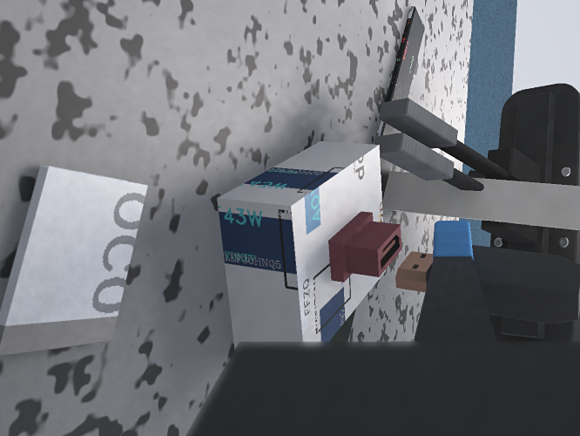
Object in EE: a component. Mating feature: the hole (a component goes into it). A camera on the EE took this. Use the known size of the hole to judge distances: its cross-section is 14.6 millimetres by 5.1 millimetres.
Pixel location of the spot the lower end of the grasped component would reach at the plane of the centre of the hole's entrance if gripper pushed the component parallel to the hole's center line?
[374, 262]
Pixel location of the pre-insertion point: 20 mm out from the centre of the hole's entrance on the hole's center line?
[456, 258]
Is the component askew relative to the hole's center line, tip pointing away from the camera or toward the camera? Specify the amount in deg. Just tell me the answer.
0°
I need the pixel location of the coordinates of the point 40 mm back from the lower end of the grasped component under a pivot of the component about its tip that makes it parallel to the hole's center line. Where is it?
[558, 288]
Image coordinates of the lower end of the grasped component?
[404, 267]
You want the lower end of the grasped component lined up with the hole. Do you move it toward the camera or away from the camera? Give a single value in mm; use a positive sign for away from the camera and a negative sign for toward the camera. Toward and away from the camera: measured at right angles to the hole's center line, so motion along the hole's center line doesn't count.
11
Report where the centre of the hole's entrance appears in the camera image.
[390, 249]
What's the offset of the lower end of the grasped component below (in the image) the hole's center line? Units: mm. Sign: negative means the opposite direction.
4
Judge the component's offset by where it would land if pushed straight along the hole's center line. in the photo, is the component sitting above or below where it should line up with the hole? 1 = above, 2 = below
2
